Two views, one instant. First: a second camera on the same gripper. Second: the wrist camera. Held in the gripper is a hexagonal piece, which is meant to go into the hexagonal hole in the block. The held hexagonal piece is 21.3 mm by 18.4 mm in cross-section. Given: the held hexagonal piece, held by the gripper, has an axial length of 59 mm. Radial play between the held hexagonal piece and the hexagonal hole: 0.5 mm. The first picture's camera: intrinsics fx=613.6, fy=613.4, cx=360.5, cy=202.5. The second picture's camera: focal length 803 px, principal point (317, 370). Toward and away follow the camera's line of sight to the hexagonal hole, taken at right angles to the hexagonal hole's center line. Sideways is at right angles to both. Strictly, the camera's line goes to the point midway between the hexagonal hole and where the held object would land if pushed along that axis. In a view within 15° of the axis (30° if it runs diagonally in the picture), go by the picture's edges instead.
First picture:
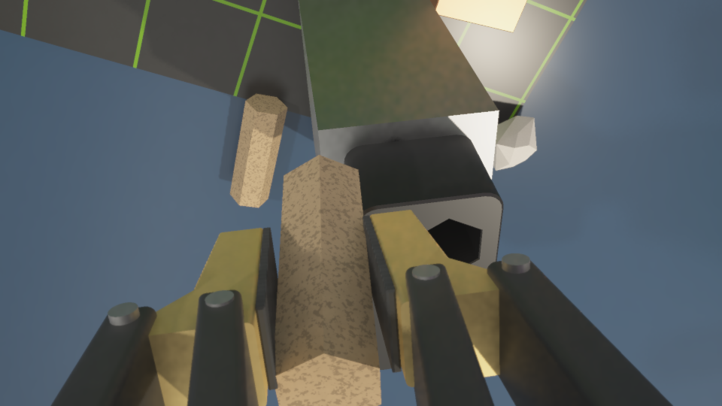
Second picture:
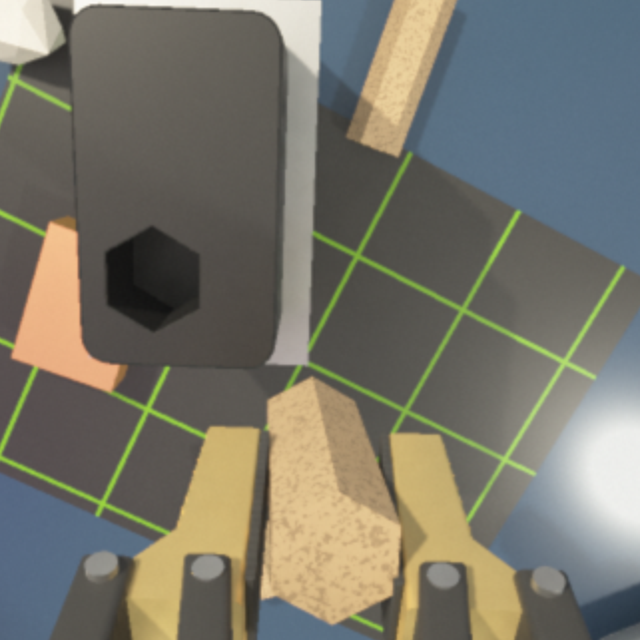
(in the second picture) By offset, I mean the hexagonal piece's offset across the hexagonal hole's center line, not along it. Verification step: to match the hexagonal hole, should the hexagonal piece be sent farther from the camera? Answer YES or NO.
NO
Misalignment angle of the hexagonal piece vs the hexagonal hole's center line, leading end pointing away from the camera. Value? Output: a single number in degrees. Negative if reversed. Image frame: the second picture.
1.7
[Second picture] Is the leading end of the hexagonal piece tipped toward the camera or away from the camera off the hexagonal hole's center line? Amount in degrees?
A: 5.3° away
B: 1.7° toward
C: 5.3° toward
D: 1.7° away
D
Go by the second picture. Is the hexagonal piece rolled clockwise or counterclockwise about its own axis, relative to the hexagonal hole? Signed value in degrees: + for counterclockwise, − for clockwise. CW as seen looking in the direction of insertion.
0.0
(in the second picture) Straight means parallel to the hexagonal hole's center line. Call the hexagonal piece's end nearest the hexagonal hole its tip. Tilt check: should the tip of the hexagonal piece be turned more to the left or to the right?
right
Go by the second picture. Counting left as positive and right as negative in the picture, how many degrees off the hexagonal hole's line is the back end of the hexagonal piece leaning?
-3.5°
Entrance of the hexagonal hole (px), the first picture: (447, 249)
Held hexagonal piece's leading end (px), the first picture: (322, 189)
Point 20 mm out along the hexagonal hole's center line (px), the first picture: (465, 299)
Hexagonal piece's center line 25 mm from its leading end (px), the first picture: (324, 258)
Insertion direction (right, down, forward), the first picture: [-0.13, -0.61, 0.78]
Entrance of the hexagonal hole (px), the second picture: (152, 280)
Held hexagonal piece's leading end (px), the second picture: (310, 424)
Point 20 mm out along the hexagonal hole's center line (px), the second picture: (131, 298)
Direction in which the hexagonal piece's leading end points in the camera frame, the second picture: [-0.07, -0.27, 0.96]
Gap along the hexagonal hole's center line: 3 mm
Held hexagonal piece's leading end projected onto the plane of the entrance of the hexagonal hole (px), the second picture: (310, 418)
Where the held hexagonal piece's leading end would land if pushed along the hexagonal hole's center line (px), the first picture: (321, 181)
